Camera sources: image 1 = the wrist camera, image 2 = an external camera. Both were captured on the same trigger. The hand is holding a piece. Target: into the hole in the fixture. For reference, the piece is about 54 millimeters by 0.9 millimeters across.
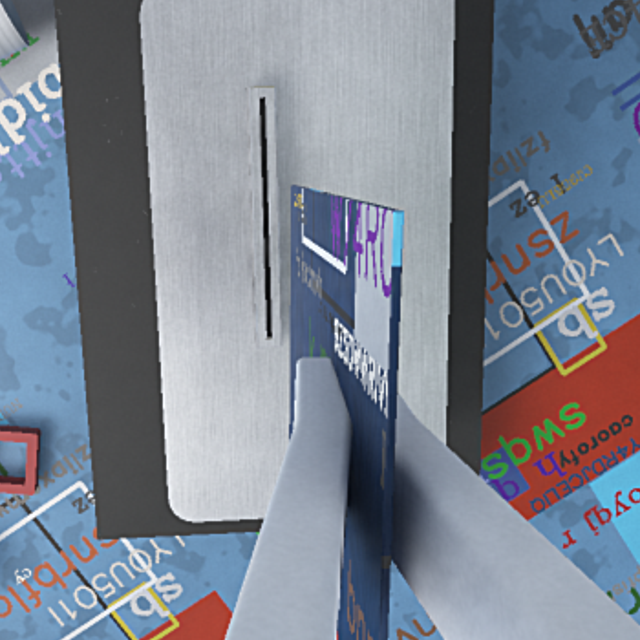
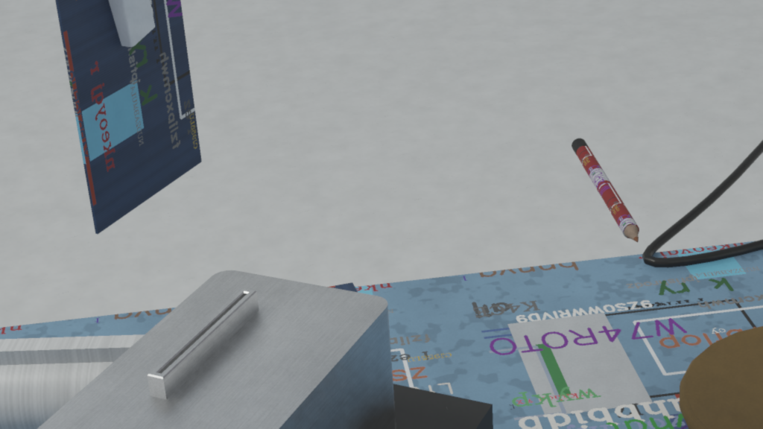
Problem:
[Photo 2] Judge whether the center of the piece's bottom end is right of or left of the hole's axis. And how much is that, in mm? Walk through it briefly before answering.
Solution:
Tip at [151, 196], hole at [204, 330]
Gap along the axis ≈ 57.4 mm
Pushed straight in, it lands at [175, 356]
Its miss has a component of 32.5 px left
Scale that way ≈ 3.08 px/mm
Offset = 32.5 / 3.08 = 10.6 mm
Final answer: 10.6 mm left
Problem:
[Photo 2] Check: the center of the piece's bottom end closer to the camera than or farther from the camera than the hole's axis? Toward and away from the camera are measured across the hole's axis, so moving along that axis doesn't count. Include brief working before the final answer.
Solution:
Tip at [151, 196], hole at [204, 330]
Gap along the axis ≈ 57.4 mm
Pushed straight in, it lands at [175, 356]
Its miss has a component of 21.4 px closer to the camera
Scale that way ≈ 1.55 px/mm
Offset = 21.4 / 1.55 = 13.8 mm
Final answer: closer
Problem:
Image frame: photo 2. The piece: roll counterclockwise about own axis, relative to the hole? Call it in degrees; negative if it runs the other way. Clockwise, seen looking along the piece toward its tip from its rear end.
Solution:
-2
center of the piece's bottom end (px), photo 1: [292, 341]
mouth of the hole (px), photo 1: [266, 221]
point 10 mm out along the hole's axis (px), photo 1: [269, 224]
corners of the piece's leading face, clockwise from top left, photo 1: [291, 193], [296, 193], [293, 477], [288, 478]
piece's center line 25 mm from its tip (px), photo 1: [309, 370]
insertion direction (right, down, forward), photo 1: [-0.03, -0.26, 0.96]
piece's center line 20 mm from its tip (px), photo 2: [142, 135]
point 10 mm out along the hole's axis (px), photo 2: [200, 304]
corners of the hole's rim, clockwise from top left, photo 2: [159, 370], [242, 293], [245, 293], [162, 371]
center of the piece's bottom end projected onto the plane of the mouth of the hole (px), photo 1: [267, 296]
